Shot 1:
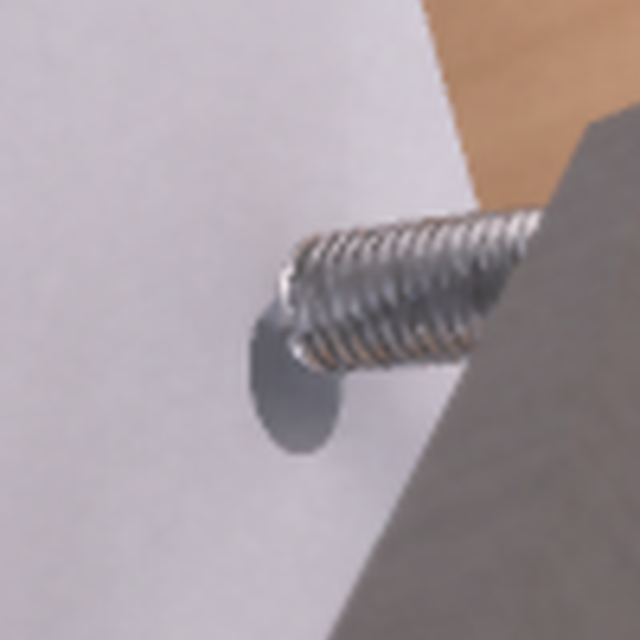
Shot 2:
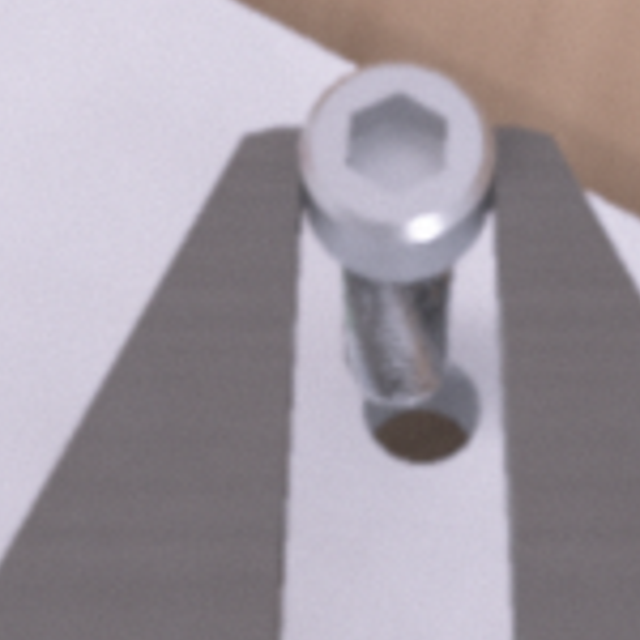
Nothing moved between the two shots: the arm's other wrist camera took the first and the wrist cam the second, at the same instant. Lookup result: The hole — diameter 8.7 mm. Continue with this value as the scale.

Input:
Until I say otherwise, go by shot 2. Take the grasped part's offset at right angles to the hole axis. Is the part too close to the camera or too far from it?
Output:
Too far
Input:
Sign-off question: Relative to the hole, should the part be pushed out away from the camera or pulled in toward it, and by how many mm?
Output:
In toward the camera, 3 mm
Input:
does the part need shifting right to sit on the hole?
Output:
yes
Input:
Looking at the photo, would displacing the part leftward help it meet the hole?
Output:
No
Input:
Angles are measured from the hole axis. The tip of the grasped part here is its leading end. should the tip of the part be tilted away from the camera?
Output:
no
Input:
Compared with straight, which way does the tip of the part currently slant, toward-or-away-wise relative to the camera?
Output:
Away from the camera
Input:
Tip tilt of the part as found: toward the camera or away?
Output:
As found, the tip is tilted 7° away from the camera.
